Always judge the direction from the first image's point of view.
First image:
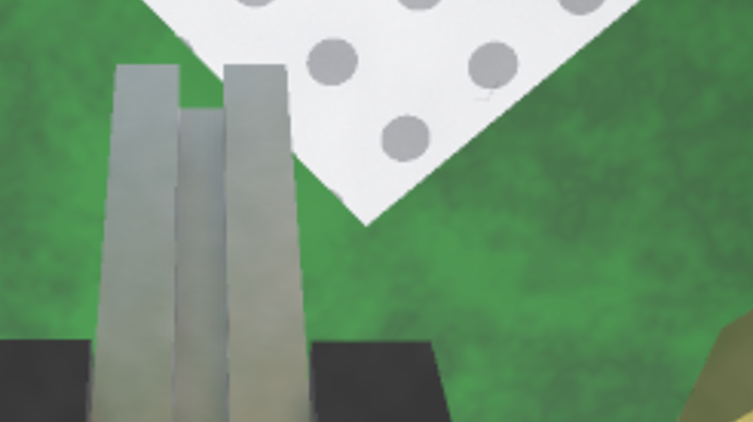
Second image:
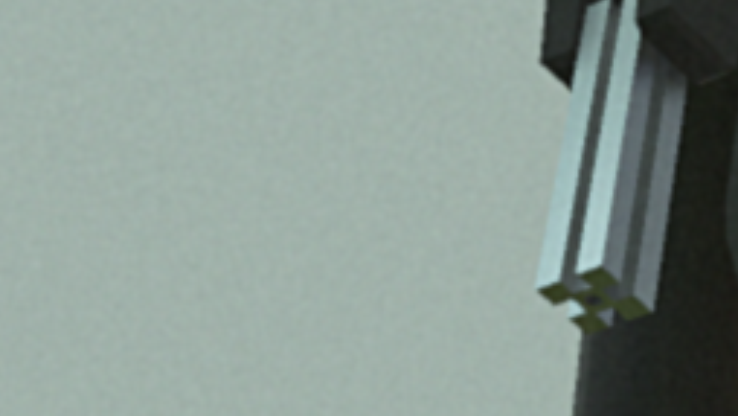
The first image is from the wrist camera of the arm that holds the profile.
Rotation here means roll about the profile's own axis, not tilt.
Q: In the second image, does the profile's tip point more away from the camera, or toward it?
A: Toward
